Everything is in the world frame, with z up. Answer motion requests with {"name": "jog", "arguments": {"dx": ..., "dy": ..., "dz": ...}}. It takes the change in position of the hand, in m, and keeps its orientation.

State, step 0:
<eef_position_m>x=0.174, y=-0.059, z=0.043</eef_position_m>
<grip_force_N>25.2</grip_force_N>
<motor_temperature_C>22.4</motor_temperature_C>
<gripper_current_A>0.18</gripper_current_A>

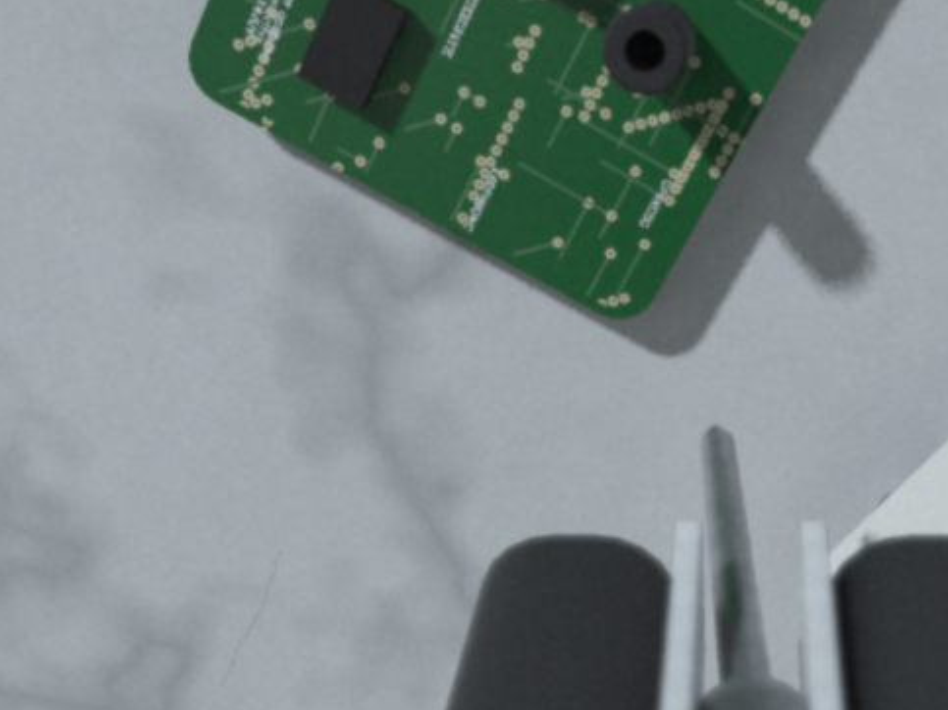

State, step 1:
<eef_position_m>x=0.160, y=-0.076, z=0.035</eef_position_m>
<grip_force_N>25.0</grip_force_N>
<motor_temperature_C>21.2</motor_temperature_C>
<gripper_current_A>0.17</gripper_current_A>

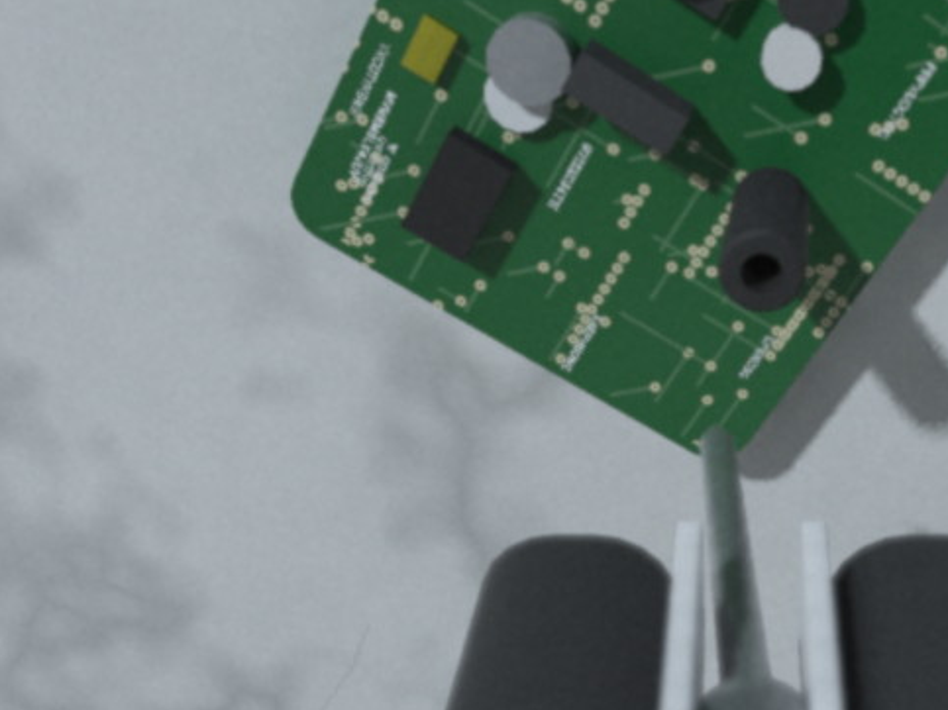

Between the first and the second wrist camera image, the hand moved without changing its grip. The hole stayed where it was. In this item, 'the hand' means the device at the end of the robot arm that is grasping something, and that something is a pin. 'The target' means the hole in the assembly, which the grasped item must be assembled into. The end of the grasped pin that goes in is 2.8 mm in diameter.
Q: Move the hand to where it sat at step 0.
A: {"name": "jog", "arguments": {"dx": 0.014, "dy": 0.017, "dz": 0.008}}

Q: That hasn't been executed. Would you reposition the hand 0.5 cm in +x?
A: {"name": "jog", "arguments": {"dx": 0.005, "dy": 0.000, "dz": 0.000}}

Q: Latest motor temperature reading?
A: 21.2 C
